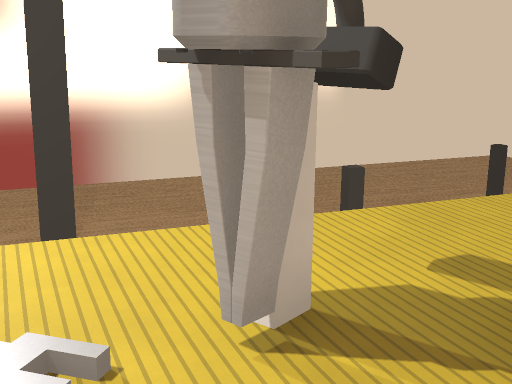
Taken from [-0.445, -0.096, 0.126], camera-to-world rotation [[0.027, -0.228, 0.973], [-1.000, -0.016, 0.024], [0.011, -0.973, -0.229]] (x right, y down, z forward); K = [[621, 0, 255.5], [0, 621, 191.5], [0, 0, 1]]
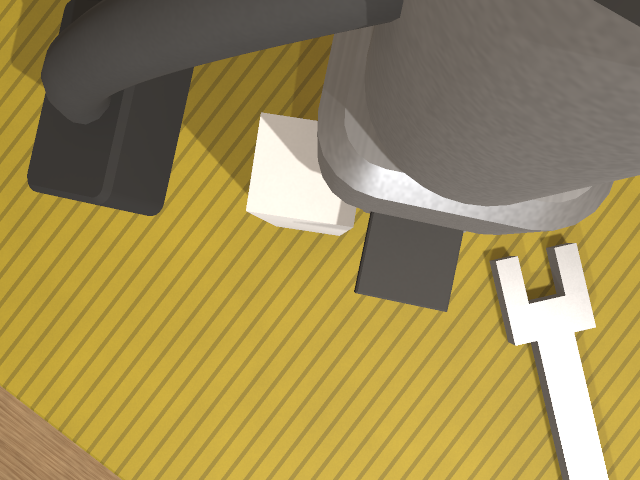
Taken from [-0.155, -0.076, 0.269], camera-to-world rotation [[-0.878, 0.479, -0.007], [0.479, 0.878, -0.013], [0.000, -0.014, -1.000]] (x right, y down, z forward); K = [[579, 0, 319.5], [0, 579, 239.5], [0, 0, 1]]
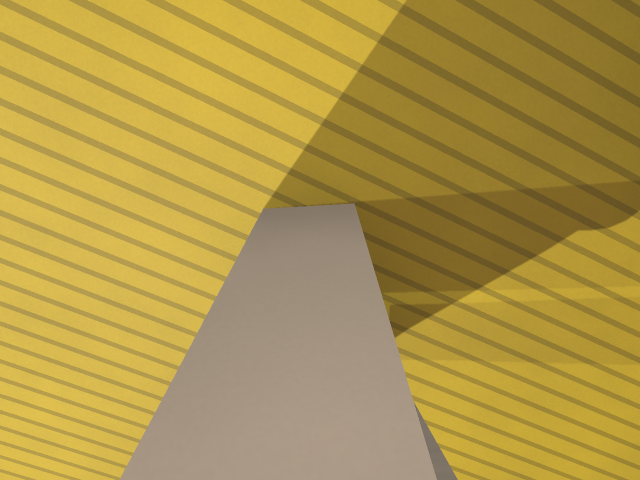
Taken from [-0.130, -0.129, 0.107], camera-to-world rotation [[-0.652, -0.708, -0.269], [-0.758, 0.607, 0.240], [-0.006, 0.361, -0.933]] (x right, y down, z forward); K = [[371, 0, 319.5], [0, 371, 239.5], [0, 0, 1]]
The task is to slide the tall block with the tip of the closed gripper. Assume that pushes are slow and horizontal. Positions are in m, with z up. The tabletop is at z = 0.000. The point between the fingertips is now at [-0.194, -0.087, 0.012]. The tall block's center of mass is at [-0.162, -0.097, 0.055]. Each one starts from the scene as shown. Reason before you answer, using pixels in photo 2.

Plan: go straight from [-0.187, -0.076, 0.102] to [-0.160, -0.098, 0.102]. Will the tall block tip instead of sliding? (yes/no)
Center of mass: [310, 189]
Path: [420, 195] to [299, 172]
The push is 0.102 m up, and the edge of the base is 0.015 m past the center of mass.
Tipping takes table friction over about 0.1, and most tables have more.
Answer: yes

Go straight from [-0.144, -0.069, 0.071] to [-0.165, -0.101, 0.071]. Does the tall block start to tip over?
Center of mass: [310, 189]
Path: [303, 282] to [311, 169]
The push is 0.071 m up, and the edge of the base is 0.014 m past the center of mass.
Tipping takes table friction over about 0.2, and most tables have more.
Answer: Yes.
